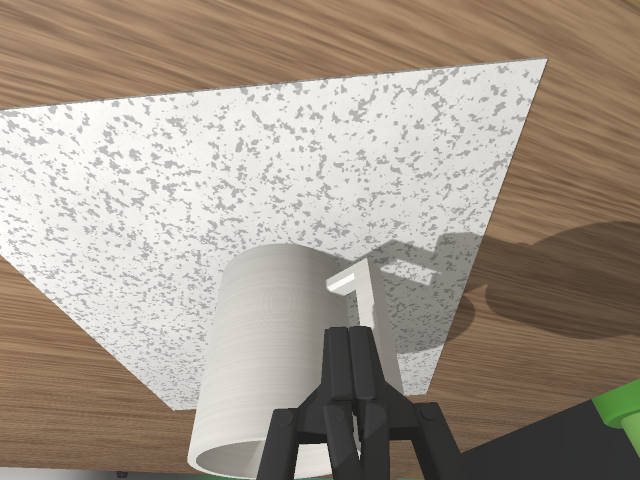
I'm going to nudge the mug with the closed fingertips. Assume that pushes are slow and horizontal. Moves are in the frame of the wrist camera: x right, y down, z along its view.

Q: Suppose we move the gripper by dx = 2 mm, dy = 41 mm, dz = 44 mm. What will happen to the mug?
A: It slides, and turns clockwise by about 25° (seen from above).

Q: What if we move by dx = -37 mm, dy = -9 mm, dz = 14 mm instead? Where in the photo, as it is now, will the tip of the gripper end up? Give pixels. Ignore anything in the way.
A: (254, 305)

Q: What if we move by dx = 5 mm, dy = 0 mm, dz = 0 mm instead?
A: (359, 338)

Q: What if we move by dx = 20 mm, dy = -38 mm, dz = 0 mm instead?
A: (401, 235)

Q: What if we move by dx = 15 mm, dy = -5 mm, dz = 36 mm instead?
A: (372, 307)

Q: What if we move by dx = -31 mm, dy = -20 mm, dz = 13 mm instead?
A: (269, 279)

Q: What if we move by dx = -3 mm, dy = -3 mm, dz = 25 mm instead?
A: (337, 315)

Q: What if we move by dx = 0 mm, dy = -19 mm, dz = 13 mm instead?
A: (344, 282)
